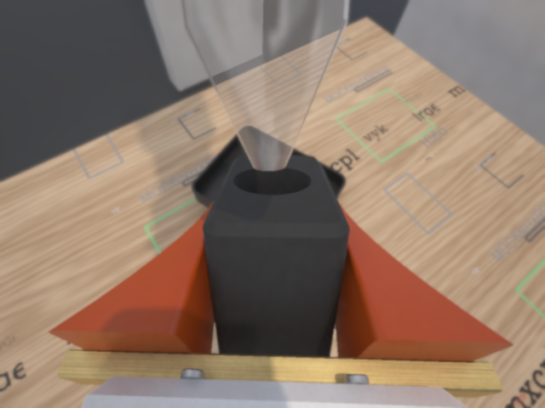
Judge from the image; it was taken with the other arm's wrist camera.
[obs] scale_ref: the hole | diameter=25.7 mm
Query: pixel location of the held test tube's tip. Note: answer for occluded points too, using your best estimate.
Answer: (269, 166)
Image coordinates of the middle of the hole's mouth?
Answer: (272, 179)
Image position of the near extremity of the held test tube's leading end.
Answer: (269, 171)
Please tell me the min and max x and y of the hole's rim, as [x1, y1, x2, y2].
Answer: [233, 166, 311, 194]
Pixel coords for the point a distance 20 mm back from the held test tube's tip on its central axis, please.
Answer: (266, 42)
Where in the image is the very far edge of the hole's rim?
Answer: (272, 166)
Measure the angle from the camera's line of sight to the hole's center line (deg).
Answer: 69.1°
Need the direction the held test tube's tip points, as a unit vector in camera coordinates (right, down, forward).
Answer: [0.03, 0.90, 0.43]
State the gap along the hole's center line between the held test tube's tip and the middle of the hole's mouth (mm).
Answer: 16 mm
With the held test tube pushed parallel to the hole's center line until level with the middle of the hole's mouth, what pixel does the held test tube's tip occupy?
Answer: (269, 239)
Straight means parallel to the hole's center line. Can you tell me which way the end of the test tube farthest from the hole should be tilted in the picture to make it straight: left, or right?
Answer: Right
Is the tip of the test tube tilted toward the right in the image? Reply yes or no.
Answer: yes
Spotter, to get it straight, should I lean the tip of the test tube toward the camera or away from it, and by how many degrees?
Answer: Away from the camera, 1.8°
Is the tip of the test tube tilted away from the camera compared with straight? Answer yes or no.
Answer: no
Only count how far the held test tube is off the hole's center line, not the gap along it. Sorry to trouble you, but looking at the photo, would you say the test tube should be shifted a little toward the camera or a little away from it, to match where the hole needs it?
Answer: away
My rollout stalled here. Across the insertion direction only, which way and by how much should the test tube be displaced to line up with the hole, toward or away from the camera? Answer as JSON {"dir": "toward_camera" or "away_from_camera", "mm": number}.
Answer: {"dir": "away_from_camera", "mm": 36}
